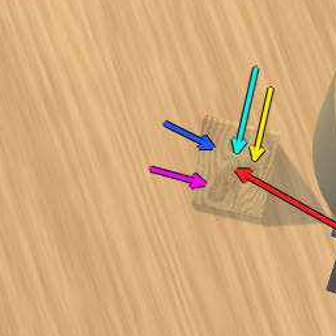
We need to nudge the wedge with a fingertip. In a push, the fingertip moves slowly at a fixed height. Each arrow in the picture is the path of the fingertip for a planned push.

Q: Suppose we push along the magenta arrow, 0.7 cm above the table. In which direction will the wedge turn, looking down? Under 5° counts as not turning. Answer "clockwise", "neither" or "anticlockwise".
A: anticlockwise

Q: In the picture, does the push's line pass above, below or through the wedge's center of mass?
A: Below it

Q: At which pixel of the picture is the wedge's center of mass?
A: (236, 159)

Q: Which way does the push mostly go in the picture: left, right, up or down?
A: right
